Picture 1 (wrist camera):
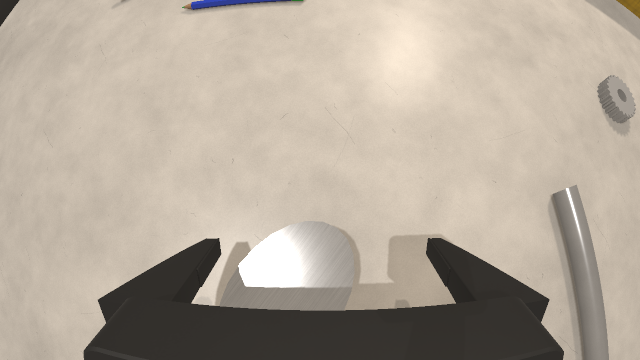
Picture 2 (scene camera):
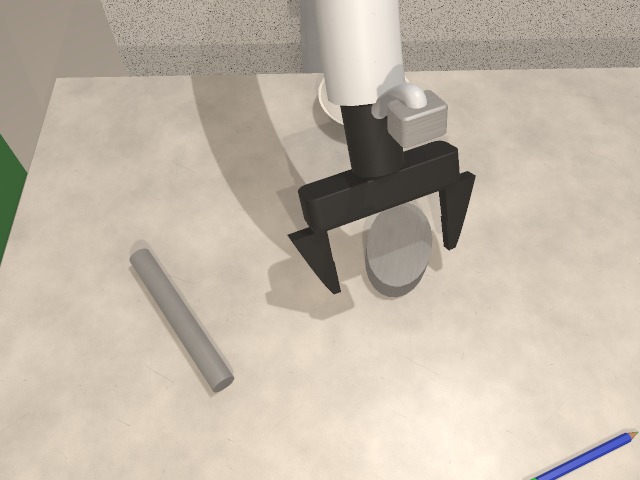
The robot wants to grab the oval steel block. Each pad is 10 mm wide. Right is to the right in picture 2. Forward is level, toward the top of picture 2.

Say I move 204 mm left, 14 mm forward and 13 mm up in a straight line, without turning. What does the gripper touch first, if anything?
Nothing
